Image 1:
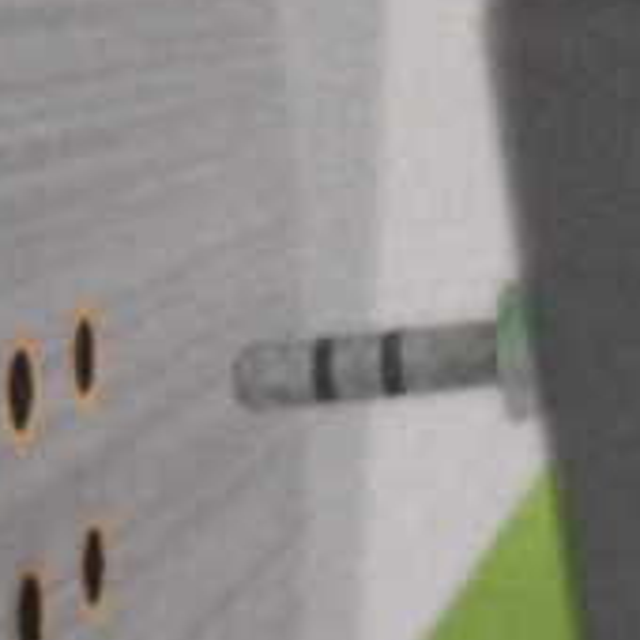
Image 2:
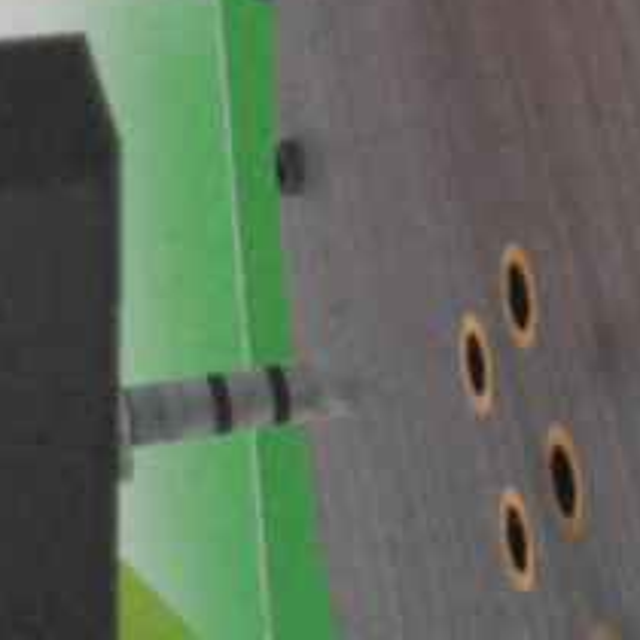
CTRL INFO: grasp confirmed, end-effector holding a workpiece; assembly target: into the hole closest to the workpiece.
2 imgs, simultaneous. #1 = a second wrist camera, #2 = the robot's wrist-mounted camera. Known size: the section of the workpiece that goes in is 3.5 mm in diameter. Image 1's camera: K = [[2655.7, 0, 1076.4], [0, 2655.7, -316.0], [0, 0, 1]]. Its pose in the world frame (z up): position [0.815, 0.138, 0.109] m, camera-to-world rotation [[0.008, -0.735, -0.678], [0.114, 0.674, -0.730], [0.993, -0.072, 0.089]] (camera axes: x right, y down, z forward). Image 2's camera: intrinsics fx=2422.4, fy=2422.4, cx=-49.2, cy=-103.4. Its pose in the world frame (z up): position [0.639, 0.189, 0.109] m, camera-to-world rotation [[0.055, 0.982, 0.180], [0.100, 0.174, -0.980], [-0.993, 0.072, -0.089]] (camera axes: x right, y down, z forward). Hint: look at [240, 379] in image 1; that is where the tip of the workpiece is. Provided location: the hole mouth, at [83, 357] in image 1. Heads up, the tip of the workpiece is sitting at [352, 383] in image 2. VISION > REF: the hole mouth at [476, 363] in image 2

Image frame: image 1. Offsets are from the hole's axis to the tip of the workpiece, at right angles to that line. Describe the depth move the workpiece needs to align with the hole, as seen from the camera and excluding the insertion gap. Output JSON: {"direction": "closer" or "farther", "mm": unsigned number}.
{"direction": "farther", "mm": 0.9}
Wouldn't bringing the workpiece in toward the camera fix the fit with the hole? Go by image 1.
No
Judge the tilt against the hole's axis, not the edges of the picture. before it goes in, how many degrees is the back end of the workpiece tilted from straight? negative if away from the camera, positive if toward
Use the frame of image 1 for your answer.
+3°
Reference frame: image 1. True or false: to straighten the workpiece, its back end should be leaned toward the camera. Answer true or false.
false
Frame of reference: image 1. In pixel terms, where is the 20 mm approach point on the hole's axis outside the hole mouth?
[472, 321]
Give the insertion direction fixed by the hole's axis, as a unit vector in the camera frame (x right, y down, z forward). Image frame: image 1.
[-0.99, 0.07, -0.09]
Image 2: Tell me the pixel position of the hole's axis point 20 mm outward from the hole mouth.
[148, 393]
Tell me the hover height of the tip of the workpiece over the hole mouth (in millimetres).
8.1 mm
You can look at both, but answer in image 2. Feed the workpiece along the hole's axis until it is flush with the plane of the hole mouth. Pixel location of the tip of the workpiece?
[487, 370]
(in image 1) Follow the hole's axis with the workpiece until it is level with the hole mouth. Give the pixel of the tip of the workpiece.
[79, 394]
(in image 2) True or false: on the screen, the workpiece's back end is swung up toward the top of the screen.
False
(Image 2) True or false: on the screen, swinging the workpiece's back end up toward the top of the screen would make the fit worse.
False
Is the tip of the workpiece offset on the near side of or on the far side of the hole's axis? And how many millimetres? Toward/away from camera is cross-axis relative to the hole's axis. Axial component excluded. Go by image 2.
Near side, 2.0 mm
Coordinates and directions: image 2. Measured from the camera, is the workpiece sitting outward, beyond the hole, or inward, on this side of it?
Inward
